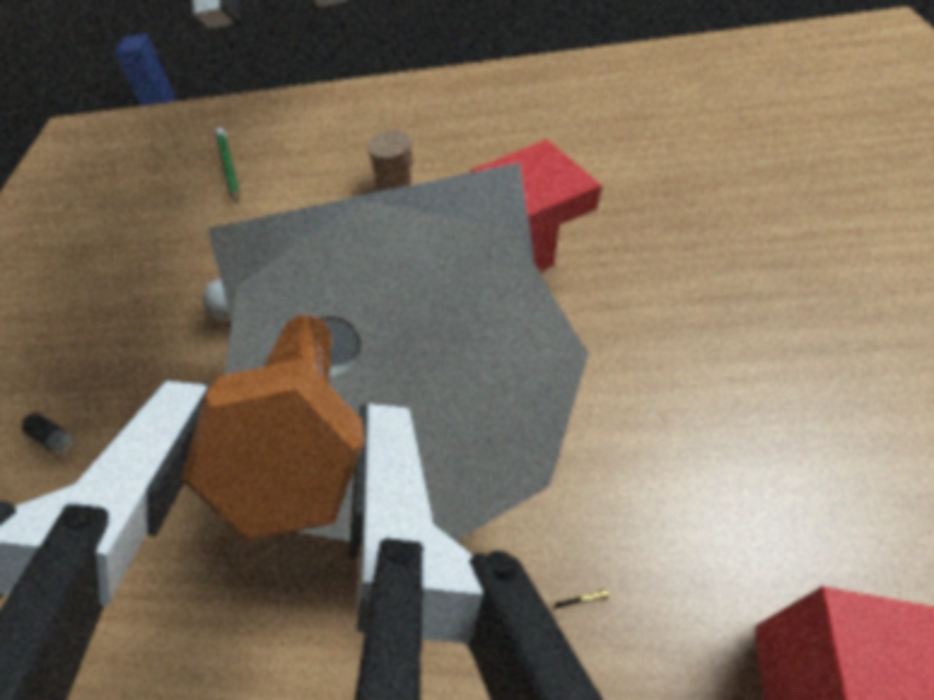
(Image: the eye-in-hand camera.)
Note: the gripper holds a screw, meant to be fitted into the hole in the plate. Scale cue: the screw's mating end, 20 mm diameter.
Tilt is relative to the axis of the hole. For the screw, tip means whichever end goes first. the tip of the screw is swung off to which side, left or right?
left
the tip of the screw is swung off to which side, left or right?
left
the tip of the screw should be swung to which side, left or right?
right
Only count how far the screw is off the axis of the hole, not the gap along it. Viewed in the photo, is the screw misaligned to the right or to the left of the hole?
Left
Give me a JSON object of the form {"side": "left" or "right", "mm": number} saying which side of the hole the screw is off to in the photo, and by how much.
{"side": "left", "mm": 9.3}
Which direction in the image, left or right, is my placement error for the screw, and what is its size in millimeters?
Left, 9.3 mm
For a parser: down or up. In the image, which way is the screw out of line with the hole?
up
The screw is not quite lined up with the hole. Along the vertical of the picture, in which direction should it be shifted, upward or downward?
Downward
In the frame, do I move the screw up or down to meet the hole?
down
